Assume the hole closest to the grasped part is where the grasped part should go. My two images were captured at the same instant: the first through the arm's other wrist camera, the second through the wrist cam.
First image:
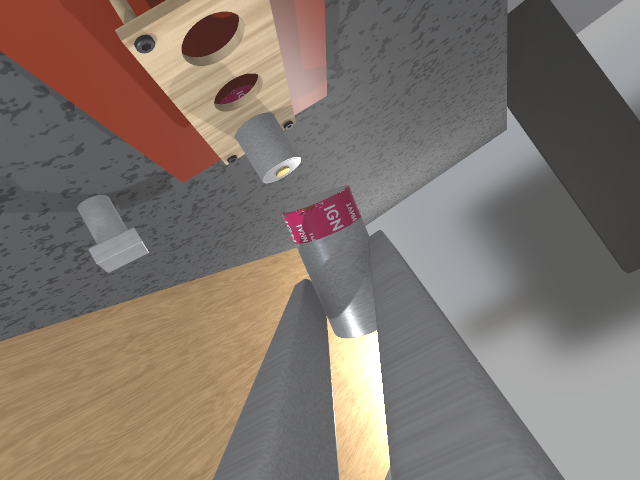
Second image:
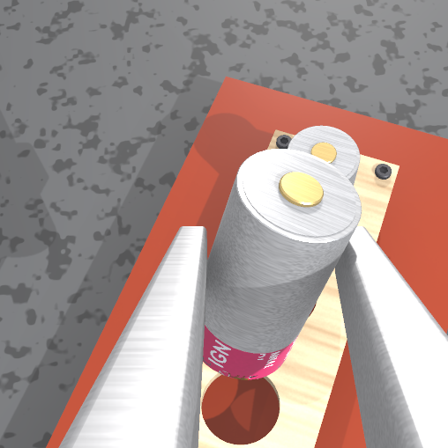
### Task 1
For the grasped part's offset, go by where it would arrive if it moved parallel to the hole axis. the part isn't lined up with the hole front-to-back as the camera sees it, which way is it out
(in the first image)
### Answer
forward, toward the camera
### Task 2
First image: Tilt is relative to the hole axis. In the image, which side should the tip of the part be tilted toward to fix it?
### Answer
Left
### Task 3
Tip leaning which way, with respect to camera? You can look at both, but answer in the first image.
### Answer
Toward the camera.
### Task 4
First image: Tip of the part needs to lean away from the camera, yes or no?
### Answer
Yes
